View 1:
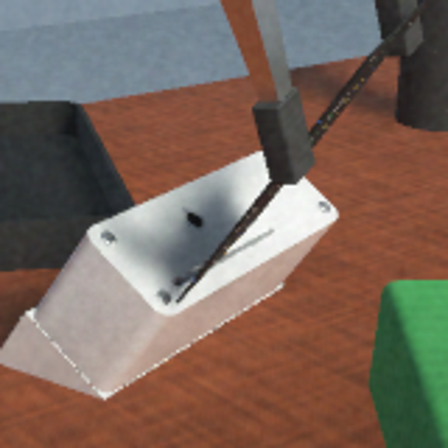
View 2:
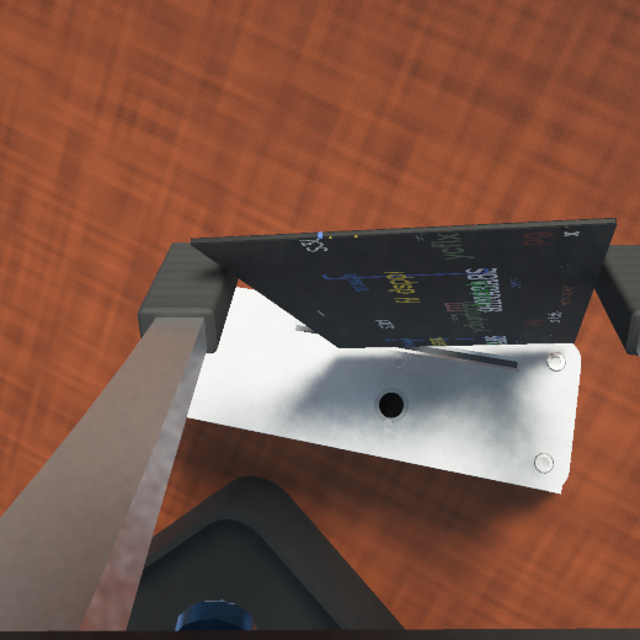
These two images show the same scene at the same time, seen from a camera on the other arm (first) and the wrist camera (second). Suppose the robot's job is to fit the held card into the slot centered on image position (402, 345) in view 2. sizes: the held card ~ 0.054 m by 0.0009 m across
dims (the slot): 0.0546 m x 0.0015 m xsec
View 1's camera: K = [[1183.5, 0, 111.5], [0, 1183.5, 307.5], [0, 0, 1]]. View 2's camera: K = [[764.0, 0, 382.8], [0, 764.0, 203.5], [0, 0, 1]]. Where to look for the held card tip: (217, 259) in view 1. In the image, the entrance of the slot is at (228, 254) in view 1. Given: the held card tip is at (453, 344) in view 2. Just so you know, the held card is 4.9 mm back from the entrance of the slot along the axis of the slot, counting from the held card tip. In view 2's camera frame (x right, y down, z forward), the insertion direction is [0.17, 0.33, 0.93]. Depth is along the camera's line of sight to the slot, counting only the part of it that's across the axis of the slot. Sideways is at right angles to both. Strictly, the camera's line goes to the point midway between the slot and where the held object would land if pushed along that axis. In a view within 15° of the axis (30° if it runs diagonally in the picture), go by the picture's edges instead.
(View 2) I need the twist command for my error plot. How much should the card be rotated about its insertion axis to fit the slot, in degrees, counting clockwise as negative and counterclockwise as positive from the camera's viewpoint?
-11°

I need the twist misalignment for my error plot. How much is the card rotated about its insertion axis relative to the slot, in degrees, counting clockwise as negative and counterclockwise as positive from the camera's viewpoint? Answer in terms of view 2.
11°

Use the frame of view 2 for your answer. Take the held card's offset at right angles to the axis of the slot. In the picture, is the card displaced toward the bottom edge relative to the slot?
Yes

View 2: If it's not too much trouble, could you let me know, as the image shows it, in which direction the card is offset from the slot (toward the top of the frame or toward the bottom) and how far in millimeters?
Toward the bottom of the frame, 0.9 mm

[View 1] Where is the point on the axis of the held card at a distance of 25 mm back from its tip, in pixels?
(265, 198)

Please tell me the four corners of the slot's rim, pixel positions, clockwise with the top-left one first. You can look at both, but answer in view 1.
(175, 280), (271, 227), (275, 230), (179, 284)

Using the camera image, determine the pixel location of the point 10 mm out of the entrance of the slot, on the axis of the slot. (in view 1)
(246, 231)

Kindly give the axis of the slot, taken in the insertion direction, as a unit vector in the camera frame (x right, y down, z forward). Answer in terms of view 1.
[-0.45, 0.62, 0.64]

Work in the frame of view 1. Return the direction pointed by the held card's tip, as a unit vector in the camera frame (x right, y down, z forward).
[-0.45, 0.62, 0.64]

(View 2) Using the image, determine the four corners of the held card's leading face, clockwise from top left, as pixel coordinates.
(344, 344), (567, 339), (568, 343), (344, 348)

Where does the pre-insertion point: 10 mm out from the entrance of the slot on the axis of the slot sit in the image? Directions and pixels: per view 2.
(395, 338)

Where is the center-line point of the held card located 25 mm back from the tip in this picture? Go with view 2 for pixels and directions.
(442, 323)

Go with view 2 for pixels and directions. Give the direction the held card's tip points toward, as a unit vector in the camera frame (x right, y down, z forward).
[0.17, 0.33, 0.93]

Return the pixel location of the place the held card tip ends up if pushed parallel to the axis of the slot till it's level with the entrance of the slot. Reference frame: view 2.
(455, 347)

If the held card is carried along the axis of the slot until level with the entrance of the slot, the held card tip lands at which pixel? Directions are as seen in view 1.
(208, 271)

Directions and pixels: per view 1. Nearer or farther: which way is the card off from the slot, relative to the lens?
Nearer

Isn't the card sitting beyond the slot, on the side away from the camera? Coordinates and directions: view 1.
No
